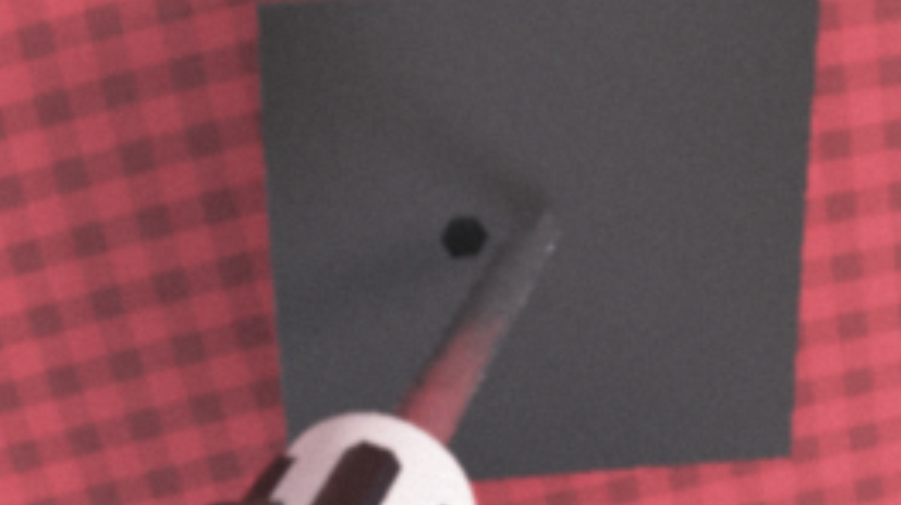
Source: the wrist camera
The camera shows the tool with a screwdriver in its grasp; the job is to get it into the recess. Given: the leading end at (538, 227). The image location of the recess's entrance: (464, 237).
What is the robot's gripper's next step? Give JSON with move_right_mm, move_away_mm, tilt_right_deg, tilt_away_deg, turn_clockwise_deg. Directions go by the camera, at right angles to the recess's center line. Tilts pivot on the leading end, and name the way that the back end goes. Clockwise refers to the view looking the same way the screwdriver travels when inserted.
{"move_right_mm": -10.4, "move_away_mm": 0.3, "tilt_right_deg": 16, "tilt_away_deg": 4, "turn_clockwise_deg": 6}
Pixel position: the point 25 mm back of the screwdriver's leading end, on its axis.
(500, 289)
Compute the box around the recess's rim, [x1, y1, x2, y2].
[441, 216, 487, 258]
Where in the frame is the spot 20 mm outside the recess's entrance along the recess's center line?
(472, 286)
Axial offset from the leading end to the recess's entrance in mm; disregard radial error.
5 mm
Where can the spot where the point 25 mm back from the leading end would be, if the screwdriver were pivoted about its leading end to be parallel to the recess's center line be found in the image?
(557, 290)
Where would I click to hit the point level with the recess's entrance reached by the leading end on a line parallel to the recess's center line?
(535, 217)
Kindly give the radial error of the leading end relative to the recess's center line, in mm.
10 mm
